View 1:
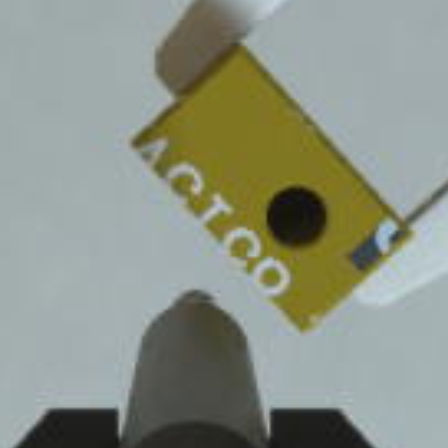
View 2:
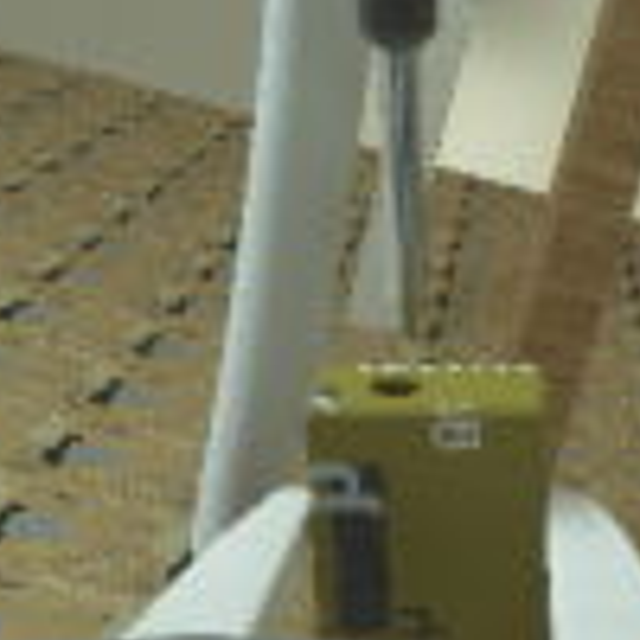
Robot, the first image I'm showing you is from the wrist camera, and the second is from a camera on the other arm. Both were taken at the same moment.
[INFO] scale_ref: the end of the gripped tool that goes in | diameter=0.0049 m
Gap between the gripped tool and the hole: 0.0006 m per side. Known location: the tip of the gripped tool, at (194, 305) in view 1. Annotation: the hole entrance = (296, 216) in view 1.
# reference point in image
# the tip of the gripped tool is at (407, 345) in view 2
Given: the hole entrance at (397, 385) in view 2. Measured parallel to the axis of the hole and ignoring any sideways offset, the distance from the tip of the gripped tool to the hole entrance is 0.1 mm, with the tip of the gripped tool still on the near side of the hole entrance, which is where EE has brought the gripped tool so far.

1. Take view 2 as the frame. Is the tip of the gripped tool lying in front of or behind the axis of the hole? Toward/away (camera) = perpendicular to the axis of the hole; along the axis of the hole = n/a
Behind
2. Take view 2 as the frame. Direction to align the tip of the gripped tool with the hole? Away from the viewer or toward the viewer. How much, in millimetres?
Toward, 14 mm
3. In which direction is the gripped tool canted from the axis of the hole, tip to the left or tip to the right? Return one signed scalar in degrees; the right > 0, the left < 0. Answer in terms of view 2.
0
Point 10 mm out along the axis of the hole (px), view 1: (302, 223)
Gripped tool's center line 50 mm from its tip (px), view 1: (194, 382)
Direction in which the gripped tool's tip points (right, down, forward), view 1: [0.00, -0.08, 1.00]
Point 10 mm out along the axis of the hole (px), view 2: (394, 299)
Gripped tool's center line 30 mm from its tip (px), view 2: (400, 92)
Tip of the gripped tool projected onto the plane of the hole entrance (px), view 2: (407, 346)
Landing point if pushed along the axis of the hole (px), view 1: (194, 305)
